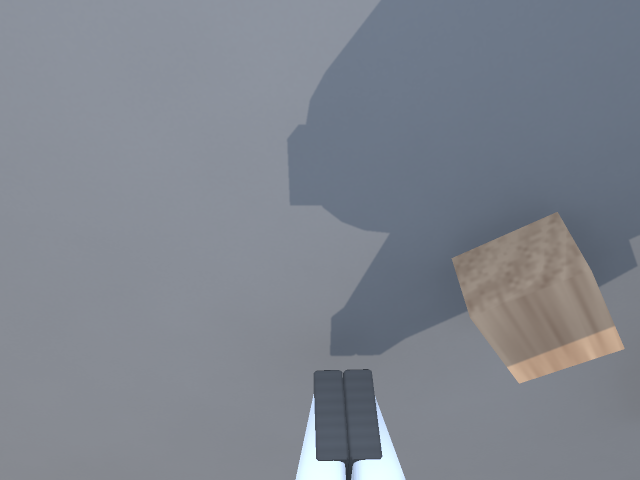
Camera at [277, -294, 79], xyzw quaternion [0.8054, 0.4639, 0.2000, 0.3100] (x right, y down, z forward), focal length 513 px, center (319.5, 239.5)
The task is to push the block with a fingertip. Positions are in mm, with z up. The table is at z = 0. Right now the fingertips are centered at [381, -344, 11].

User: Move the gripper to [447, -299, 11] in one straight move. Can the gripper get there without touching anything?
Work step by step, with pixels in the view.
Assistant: Path of the gripper's tip: [341, 388] to [574, 445]
Height above the table: 11 mm to 11 mm
Nothing is in the way.
Answer: Yes.
